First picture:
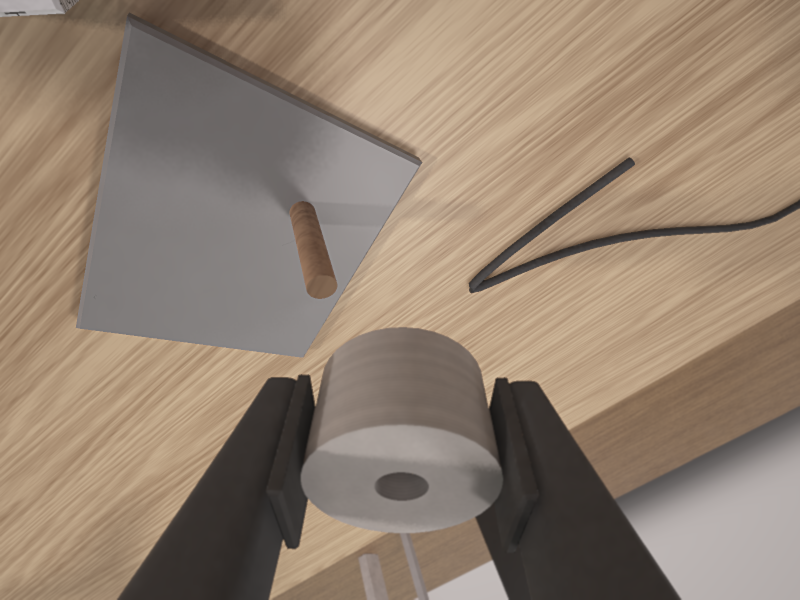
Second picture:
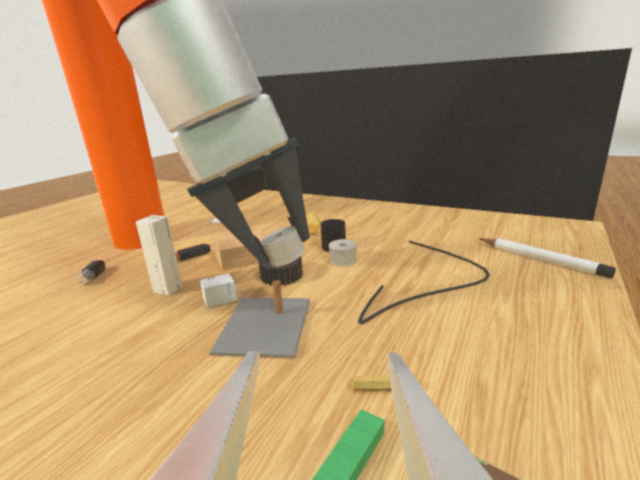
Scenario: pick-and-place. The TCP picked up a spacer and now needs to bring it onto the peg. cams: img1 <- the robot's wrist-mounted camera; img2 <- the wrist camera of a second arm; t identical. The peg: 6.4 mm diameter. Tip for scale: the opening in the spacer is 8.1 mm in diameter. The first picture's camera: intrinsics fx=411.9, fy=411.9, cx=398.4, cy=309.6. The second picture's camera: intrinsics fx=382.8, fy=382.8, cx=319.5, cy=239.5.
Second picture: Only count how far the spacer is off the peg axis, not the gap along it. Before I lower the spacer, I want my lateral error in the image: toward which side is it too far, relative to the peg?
The right.
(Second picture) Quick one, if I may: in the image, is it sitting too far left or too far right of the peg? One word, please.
right
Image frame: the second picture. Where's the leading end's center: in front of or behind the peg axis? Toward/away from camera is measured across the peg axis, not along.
In front
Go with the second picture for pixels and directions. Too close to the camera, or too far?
Too close.
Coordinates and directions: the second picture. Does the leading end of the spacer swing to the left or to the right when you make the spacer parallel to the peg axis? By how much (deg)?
Left, 19°
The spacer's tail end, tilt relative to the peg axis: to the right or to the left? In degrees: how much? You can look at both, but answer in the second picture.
Left, 19°
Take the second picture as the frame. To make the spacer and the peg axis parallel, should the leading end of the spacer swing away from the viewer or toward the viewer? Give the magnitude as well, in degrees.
Away, 3°
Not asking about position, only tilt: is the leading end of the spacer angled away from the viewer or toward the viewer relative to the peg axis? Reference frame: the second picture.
Toward
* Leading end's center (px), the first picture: (402, 387)
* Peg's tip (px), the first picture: (322, 287)
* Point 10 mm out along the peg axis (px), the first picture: (331, 321)
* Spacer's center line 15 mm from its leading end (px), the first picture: (401, 459)
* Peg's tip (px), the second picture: (276, 282)
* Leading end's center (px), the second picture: (288, 256)
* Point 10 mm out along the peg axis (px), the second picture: (275, 271)
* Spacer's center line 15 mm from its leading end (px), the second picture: (280, 240)
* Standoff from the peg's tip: 23.6 mm
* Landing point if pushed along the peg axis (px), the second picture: (290, 282)
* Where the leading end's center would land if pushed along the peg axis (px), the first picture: (370, 300)
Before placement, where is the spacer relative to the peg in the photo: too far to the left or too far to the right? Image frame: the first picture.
It's too far to the right.
